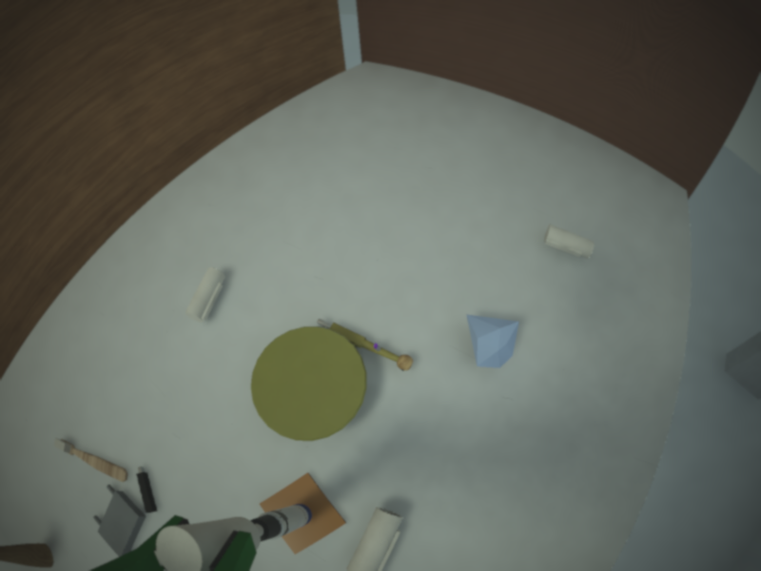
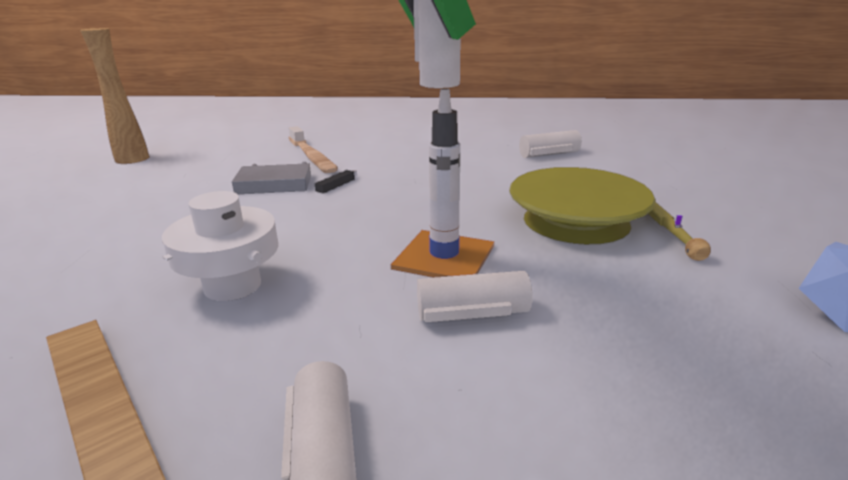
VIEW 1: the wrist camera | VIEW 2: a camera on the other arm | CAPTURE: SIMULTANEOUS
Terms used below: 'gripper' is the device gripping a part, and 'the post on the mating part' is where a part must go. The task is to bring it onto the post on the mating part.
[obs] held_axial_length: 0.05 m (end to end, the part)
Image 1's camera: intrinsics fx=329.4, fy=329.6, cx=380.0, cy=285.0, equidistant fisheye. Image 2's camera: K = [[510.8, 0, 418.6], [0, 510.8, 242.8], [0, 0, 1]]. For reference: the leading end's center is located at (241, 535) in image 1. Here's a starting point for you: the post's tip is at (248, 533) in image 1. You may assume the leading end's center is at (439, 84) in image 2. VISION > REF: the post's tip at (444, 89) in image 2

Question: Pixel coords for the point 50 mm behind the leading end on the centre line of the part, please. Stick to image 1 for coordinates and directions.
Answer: (178, 552)
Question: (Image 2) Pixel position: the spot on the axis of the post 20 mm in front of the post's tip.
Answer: (445, 44)
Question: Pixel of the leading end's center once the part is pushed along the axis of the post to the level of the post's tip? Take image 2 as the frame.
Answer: (439, 88)
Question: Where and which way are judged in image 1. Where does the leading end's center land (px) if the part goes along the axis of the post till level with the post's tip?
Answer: (243, 535)
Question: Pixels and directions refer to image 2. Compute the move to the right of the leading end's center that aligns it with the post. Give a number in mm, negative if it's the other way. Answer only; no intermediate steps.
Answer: 2
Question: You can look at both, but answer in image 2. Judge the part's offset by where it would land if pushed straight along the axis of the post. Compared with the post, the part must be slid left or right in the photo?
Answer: Right
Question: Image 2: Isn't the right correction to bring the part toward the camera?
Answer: Yes
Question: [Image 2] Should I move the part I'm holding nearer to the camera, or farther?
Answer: I should move it nearer.
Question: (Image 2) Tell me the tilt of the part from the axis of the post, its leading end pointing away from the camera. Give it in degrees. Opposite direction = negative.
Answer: 0
